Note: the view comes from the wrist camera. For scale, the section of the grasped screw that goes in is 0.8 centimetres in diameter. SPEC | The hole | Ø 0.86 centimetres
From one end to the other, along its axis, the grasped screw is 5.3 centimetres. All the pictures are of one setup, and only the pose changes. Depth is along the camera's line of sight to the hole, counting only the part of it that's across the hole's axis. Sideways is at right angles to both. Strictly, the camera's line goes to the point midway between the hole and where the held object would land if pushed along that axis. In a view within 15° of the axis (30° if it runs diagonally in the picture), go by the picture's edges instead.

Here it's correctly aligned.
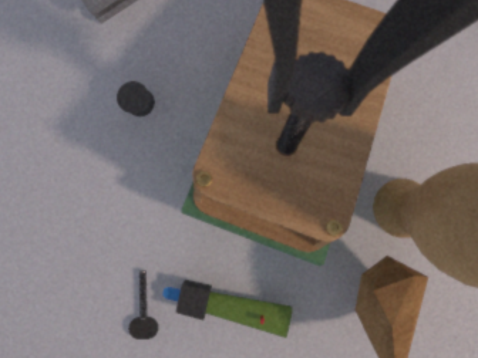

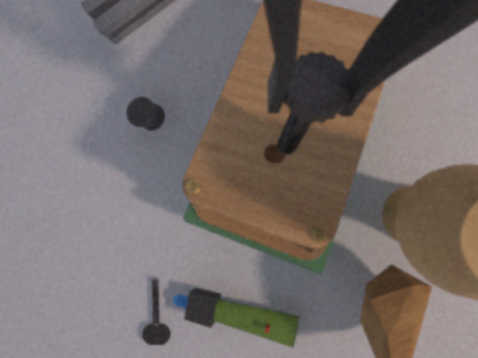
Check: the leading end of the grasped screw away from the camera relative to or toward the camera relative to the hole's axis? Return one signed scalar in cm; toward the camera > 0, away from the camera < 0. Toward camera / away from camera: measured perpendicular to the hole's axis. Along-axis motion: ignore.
-0.23
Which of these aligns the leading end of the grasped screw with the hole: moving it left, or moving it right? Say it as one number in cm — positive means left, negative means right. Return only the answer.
0.44
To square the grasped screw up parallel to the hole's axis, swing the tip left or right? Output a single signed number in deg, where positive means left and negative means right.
-8
